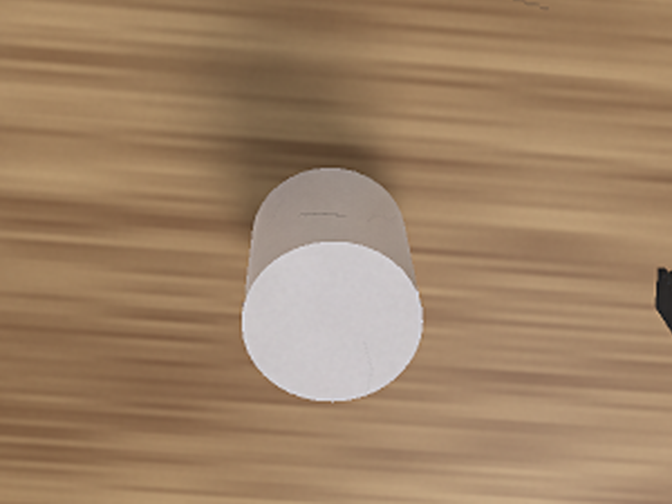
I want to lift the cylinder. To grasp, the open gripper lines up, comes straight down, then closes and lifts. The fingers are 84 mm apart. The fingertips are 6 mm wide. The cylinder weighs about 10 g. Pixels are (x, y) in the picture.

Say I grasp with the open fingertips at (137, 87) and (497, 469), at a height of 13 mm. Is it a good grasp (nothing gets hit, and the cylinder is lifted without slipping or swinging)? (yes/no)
yes
